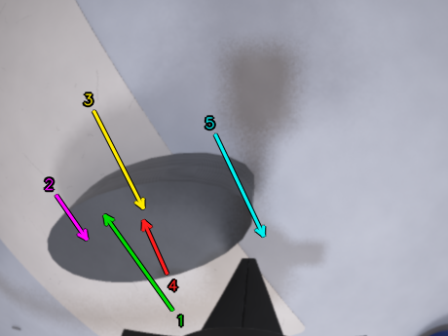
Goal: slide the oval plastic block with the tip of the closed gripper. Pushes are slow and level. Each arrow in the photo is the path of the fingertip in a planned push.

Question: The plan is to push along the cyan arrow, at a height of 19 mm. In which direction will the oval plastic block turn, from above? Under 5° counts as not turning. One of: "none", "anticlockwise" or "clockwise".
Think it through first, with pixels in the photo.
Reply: The push goes from (215, 135) to (263, 235).
In the photo, it goes mostly down.
The center of mass is at (138, 222).
The push's line passes right of the center of mass.
Pushing down, right of the center of mass, turns it clockwise.
Answer: clockwise
